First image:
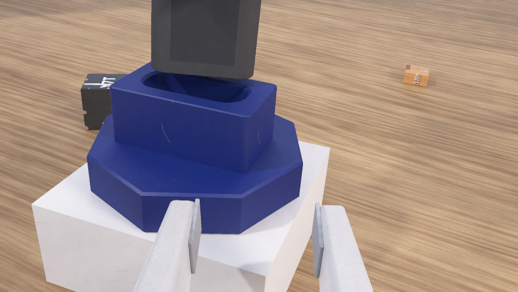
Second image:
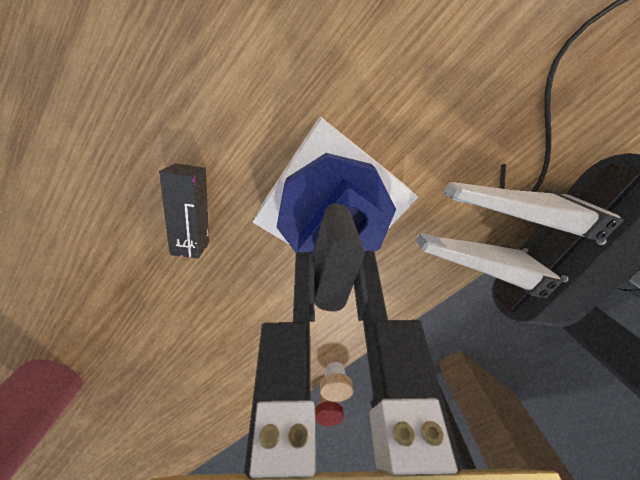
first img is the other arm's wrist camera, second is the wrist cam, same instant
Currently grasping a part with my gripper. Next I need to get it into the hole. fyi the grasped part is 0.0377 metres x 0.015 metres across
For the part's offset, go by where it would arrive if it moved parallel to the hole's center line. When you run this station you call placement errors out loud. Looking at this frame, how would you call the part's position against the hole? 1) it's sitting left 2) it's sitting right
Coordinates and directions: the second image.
1

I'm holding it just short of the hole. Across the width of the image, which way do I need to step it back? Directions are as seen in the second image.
To the right.

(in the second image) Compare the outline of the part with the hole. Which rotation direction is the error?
Counterclockwise

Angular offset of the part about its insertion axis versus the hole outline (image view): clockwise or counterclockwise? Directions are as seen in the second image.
counterclockwise

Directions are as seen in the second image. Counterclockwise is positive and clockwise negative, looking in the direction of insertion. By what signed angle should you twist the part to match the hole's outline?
-22°

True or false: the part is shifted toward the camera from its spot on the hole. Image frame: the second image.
True

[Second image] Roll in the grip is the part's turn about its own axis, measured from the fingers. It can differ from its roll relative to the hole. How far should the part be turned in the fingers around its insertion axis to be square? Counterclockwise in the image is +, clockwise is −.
15°

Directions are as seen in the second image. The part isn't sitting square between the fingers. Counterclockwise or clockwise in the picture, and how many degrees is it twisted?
Clockwise, 15°

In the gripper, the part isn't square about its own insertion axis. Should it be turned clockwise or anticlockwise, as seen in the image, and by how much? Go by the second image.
anticlockwise, 15°

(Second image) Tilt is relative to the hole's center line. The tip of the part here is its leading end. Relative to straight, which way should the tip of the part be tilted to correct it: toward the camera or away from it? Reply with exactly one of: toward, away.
toward
